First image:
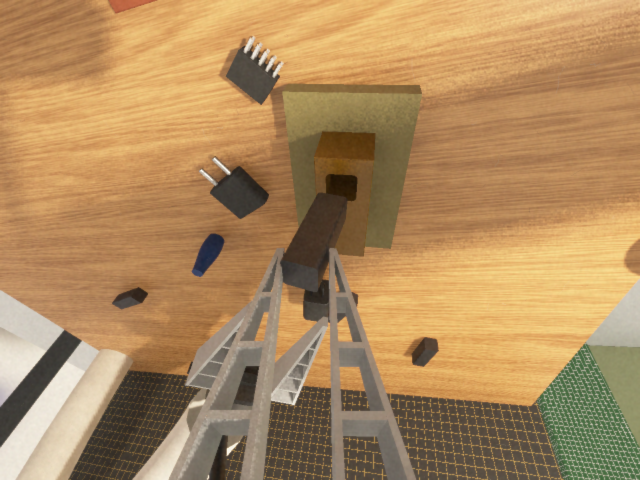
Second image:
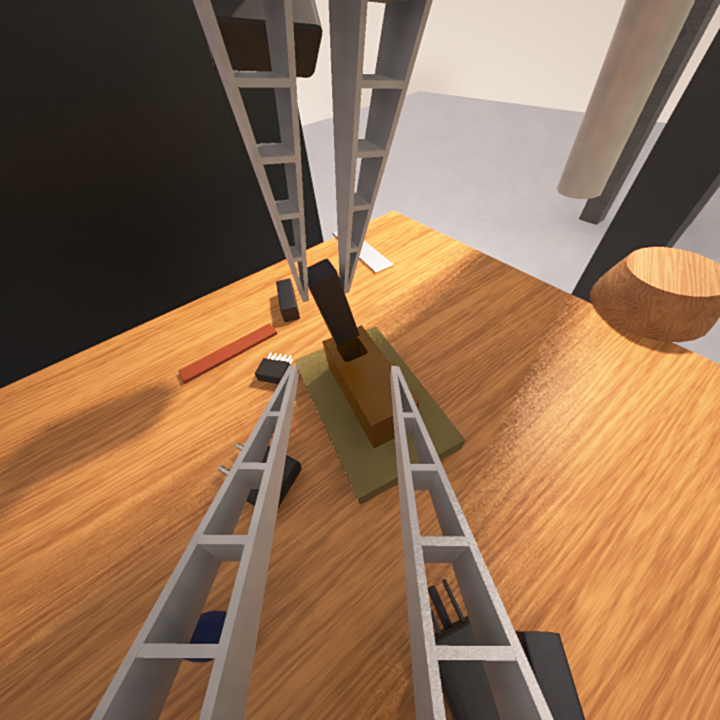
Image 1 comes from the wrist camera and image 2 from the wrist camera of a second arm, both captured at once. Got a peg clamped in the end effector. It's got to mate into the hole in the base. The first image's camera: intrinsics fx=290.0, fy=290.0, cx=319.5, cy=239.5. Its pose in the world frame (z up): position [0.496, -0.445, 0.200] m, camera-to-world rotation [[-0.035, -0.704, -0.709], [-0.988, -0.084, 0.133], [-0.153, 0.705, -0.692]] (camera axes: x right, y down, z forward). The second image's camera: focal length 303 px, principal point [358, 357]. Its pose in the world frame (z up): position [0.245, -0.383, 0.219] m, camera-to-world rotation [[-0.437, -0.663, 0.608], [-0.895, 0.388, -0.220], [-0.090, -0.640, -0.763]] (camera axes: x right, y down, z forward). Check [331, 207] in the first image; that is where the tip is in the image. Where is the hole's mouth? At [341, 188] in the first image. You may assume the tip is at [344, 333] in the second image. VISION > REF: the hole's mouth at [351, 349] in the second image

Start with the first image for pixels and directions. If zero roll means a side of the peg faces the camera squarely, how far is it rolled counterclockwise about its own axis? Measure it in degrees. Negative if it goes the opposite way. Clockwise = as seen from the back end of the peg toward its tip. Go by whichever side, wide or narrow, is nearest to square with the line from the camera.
17.4

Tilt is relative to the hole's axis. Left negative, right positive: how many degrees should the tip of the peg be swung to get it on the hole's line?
-9.0°

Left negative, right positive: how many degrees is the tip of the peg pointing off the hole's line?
9.0°
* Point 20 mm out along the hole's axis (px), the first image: [337, 208]
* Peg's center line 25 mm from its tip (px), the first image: [318, 235]
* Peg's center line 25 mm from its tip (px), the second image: [333, 307]
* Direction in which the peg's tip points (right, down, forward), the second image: [0.24, 0.58, 0.78]
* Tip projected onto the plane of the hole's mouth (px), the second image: [347, 351]
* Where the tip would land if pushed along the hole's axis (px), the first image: [335, 187]

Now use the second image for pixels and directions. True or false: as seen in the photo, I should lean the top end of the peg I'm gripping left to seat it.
False

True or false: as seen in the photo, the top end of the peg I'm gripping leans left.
True
